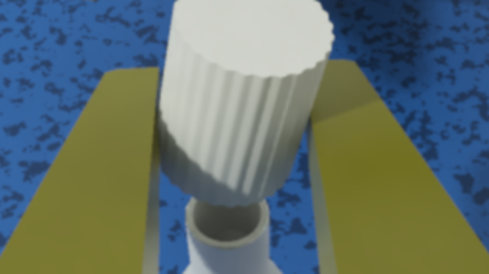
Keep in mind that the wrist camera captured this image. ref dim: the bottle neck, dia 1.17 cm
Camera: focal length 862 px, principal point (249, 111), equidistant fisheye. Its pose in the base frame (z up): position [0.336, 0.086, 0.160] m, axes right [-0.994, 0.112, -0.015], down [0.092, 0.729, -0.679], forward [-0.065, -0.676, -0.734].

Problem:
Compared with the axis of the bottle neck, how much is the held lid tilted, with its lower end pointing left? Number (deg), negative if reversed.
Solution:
11
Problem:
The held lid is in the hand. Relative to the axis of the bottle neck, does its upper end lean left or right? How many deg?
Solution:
right, 11°
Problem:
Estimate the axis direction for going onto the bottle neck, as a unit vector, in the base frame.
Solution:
[0.00, 0.00, -1.00]
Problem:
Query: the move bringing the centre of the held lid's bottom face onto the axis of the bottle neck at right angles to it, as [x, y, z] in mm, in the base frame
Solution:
[0.2, 1.8, 0.0]
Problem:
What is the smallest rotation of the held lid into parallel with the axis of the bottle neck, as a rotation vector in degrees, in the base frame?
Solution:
[0, 11, 0]
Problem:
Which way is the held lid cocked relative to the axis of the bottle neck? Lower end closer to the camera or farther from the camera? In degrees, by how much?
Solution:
closer, 1°
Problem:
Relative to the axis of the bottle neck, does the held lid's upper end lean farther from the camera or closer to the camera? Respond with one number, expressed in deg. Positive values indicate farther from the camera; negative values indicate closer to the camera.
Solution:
1
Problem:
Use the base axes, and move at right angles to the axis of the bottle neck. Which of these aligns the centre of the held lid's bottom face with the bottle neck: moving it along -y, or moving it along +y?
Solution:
+y
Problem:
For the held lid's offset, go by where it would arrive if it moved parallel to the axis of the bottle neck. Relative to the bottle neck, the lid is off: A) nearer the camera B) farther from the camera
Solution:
B
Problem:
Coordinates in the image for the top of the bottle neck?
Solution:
(226, 213)
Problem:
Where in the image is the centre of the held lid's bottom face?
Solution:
(223, 151)
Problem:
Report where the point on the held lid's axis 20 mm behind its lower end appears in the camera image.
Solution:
(250, 36)
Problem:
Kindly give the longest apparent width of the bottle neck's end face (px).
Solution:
84 px
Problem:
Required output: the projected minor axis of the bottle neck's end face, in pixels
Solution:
67 px
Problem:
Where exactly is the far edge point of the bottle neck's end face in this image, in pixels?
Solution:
(224, 180)
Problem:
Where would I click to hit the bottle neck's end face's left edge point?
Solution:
(184, 215)
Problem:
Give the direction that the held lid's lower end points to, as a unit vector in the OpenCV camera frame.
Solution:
[-0.17, 0.69, 0.71]
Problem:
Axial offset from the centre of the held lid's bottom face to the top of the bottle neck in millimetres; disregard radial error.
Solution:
11 mm
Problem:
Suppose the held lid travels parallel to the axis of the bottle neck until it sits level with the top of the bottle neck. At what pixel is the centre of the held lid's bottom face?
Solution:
(226, 202)
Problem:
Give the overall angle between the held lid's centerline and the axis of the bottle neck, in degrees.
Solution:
11°
